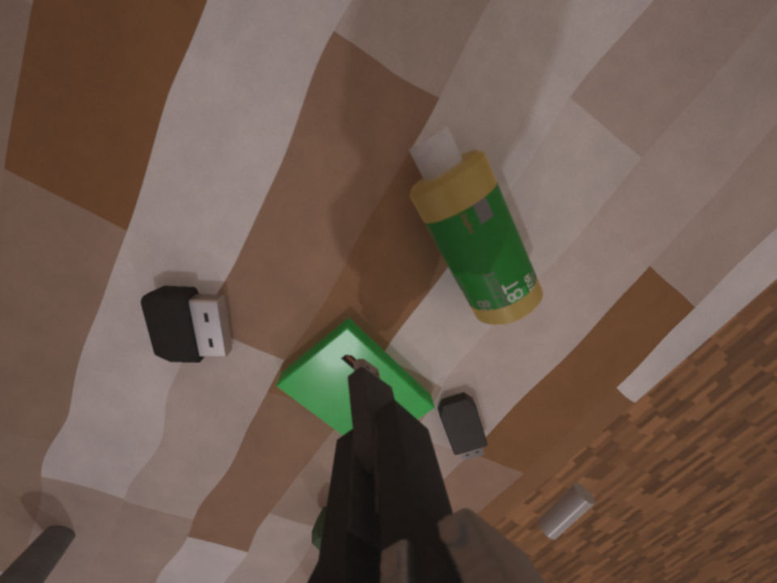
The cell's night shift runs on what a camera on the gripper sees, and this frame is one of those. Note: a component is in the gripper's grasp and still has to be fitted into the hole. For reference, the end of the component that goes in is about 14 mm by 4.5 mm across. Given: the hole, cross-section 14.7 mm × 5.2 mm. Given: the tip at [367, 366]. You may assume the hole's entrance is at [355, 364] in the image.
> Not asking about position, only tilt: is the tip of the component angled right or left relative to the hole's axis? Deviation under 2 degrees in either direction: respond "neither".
Left
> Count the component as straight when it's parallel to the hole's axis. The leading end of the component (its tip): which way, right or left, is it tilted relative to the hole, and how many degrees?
Left, 8°
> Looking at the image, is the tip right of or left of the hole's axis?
Right
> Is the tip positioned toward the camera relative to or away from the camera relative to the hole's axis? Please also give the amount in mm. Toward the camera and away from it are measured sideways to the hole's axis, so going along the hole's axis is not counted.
Toward, 6.2 mm
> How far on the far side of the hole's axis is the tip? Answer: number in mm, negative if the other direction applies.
-6.2
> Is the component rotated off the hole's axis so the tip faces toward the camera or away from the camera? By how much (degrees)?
Toward, 8 degrees
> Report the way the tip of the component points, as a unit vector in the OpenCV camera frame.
[-0.19, -0.52, 0.84]
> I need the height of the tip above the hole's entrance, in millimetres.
9.7 mm
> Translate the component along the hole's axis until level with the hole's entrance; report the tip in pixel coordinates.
[367, 354]
